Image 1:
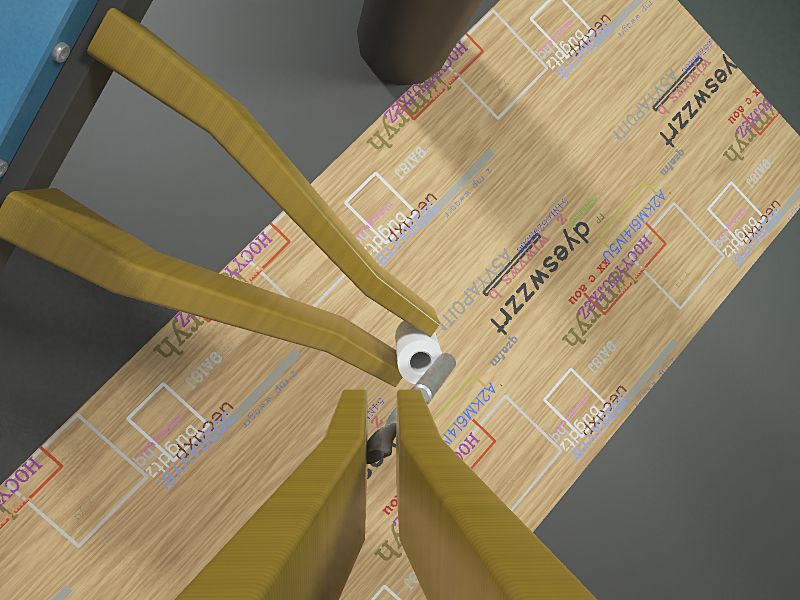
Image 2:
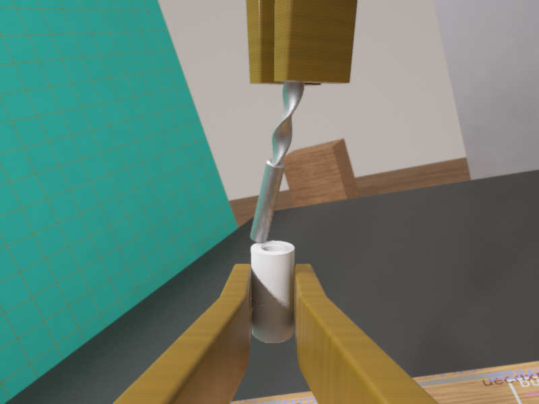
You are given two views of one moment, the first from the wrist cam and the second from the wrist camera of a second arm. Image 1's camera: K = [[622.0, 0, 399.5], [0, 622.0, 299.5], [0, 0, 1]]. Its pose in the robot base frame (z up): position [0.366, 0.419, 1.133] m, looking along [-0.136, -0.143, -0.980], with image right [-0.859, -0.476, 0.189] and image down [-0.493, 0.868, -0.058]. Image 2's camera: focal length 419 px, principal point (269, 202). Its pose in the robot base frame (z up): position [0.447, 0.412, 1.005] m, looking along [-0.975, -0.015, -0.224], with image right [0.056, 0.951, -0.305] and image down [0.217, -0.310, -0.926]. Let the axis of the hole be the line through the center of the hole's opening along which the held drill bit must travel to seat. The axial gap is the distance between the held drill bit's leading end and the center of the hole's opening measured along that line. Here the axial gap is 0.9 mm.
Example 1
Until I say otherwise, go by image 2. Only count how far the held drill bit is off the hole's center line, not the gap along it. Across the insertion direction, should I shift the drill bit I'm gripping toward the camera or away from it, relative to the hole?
I should shift it toward the camera.

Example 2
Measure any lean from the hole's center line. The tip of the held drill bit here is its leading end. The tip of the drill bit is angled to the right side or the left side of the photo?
It is angled to the left side.

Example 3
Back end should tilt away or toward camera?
away

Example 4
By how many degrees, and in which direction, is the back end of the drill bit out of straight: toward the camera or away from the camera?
17°, toward the camera
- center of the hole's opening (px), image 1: (420, 362)
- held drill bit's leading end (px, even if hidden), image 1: (446, 361)
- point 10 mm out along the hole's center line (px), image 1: (423, 374)
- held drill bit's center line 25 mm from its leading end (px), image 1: (421, 393)
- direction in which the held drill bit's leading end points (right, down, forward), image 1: [0.31, -0.21, 0.93]
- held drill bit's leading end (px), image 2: (258, 238)
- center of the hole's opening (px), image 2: (272, 247)
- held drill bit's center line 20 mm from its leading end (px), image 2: (271, 182)
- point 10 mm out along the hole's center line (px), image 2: (272, 214)
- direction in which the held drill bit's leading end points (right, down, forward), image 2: [-0.20, 0.86, 0.47]
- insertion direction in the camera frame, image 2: [0.00, 0.98, 0.22]
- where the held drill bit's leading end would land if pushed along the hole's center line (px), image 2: (258, 241)
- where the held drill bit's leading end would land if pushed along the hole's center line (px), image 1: (446, 360)
